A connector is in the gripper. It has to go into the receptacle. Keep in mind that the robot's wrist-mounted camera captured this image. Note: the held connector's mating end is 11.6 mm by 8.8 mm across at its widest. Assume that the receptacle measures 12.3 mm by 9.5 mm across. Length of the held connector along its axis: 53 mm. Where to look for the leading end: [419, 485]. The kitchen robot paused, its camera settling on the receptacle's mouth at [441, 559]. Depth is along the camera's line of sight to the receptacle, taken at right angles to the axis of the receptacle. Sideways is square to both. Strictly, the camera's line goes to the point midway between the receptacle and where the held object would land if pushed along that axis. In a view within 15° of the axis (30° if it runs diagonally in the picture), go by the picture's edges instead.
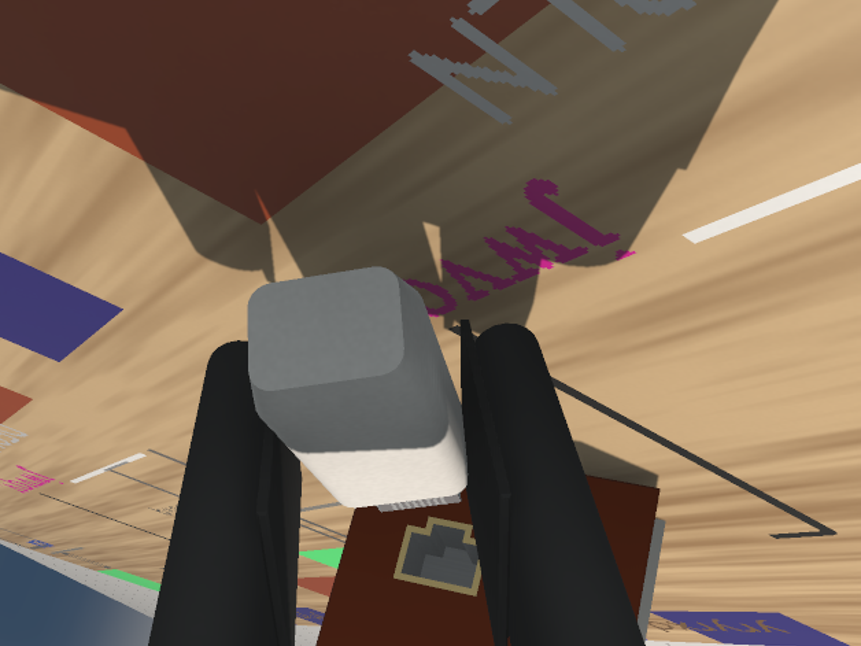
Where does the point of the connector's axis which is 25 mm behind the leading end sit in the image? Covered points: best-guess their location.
[384, 427]
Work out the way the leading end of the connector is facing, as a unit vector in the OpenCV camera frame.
[0.16, 0.35, 0.92]
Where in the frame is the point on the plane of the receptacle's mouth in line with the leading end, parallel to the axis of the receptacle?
[447, 538]
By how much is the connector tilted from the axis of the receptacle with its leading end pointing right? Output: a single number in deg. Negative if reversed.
1
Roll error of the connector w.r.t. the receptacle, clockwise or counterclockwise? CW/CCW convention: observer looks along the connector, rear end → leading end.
Counterclockwise
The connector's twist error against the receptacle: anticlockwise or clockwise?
The twist error is anticlockwise.
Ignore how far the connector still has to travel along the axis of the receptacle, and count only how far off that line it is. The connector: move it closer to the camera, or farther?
Closer
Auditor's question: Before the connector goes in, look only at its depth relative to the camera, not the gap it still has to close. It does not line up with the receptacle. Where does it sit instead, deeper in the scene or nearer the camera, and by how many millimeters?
Deeper in the scene, 2.7 mm
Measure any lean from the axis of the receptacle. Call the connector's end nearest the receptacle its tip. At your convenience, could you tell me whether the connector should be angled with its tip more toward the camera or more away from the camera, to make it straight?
Toward
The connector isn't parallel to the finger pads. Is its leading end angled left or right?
Right
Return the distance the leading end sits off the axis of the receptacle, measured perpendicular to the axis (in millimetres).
3.8
